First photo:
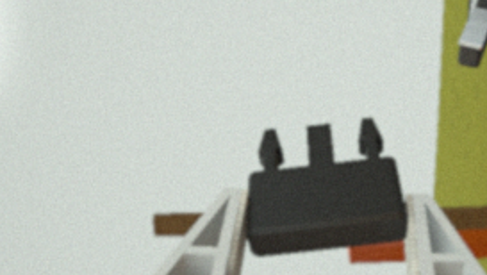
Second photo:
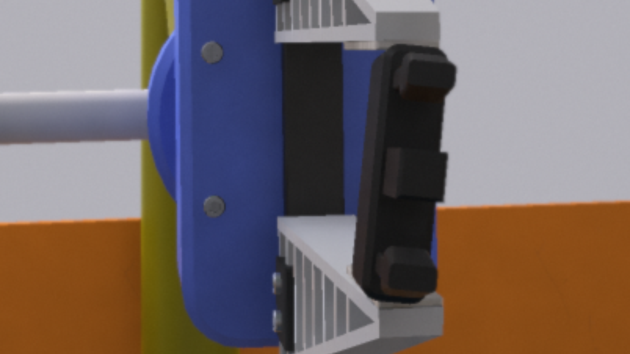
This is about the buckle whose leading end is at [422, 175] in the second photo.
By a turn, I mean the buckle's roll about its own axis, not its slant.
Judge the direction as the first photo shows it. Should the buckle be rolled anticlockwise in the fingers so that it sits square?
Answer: no
